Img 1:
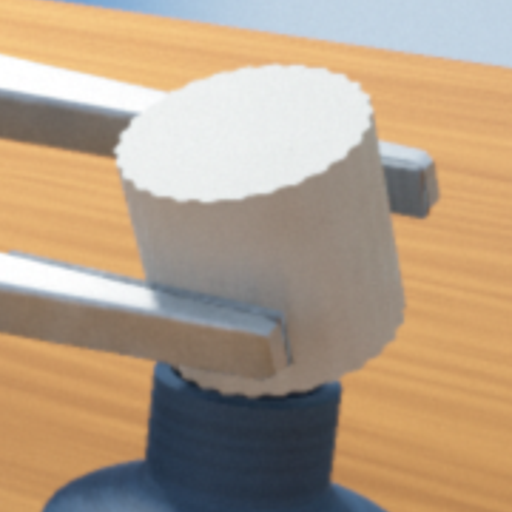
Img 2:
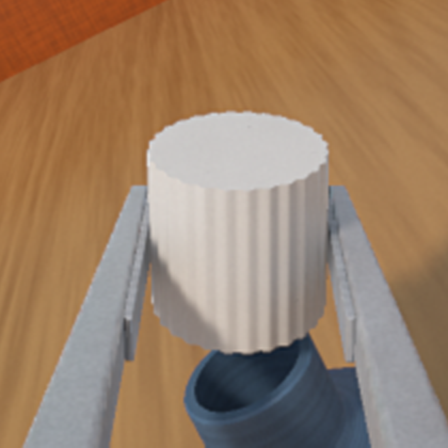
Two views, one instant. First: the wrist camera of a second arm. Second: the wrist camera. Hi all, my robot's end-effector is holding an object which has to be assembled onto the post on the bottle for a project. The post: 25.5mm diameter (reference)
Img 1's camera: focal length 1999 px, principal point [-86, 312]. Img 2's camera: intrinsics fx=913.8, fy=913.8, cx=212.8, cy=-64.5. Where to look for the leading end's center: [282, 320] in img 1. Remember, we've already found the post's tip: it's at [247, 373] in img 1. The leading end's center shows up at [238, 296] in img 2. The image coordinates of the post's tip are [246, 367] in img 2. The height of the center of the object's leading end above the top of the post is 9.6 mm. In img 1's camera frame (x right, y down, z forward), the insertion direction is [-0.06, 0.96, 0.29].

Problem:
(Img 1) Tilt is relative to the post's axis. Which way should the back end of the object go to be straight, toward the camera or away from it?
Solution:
Away from the camera, by 20°.
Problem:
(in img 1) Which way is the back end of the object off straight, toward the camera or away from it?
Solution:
Toward the camera, by 20°.
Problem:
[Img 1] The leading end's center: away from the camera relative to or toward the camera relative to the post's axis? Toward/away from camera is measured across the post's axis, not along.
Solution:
Toward
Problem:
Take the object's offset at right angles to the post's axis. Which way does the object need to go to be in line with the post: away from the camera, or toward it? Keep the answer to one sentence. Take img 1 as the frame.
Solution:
It needs to go away from the camera.
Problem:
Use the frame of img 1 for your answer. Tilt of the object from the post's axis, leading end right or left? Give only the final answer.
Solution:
Right
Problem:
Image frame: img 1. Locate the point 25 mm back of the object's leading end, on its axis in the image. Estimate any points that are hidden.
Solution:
[248, 160]
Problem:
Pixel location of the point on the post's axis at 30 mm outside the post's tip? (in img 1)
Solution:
[271, 157]
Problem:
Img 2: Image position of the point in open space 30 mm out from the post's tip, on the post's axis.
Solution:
[173, 224]
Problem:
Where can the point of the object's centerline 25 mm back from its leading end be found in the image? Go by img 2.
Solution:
[238, 170]
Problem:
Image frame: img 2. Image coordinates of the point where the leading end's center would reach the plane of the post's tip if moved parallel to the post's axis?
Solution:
[261, 340]
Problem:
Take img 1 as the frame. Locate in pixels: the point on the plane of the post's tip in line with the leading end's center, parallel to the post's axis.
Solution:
[274, 390]
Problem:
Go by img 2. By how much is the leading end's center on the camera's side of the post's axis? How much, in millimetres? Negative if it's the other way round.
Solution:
-5.1
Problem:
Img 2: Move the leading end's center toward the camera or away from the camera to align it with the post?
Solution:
Toward
